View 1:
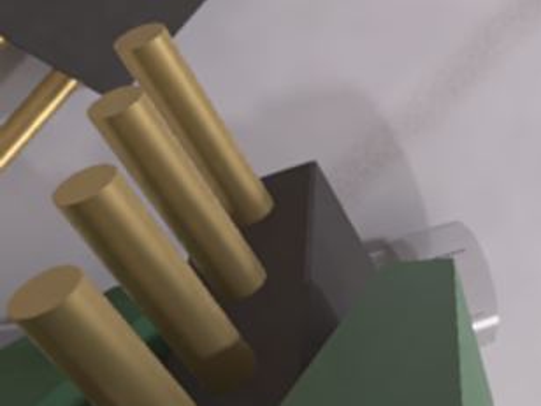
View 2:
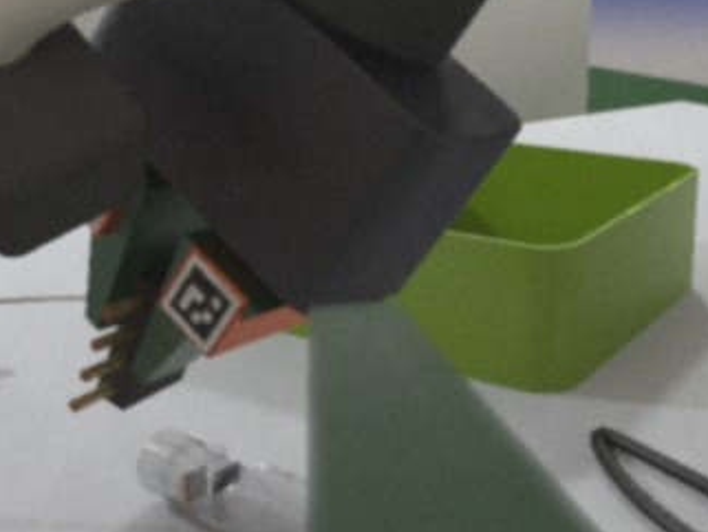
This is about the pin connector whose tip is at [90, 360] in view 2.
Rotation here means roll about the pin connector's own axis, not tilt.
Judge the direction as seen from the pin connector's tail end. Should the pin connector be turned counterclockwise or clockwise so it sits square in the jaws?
Counterclockwise
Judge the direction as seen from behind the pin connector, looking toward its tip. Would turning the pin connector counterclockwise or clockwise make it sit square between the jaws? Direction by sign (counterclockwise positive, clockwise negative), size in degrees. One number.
+14
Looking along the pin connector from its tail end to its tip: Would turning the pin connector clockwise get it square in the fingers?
No
